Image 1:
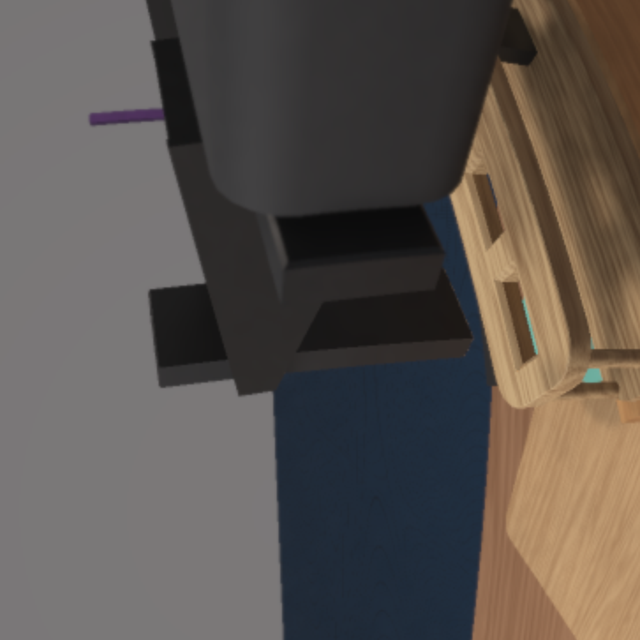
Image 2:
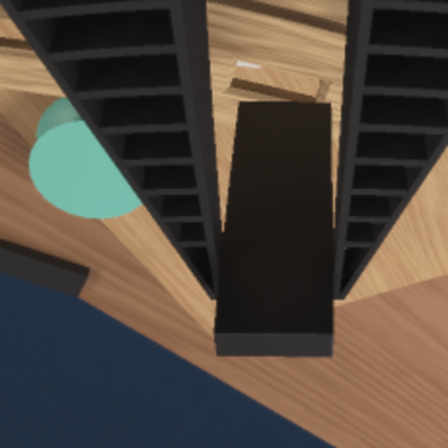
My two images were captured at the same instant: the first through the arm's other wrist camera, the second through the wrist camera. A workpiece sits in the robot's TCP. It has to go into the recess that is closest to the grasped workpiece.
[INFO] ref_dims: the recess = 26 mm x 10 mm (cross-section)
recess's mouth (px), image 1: [515, 315]
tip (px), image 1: [455, 311]
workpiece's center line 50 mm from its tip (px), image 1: [266, 325]
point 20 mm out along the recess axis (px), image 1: [452, 316]
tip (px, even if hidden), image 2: [285, 112]
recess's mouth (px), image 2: [277, 86]
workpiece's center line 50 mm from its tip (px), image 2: [278, 247]
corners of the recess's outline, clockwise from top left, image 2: [237, 62], [325, 83], [314, 109], [229, 89]
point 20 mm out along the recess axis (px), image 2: [273, 125]
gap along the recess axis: 22.5 mm
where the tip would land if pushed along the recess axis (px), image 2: [288, 68]
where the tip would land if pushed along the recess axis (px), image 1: [528, 310]
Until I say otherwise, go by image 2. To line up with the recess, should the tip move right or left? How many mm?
left, 2.8 mm
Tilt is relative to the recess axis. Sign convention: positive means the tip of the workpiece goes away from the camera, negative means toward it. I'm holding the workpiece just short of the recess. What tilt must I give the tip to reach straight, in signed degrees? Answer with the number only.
2
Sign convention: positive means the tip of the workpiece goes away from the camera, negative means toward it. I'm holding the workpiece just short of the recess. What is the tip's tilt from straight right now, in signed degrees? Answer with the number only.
-2
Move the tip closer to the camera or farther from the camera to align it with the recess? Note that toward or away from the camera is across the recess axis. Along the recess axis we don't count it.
farther
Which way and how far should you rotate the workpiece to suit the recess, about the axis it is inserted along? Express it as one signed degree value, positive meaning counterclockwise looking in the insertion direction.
-16°
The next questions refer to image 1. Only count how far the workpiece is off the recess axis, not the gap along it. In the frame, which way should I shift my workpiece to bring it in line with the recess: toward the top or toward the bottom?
bottom
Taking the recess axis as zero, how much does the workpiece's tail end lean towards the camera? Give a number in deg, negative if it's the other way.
-1
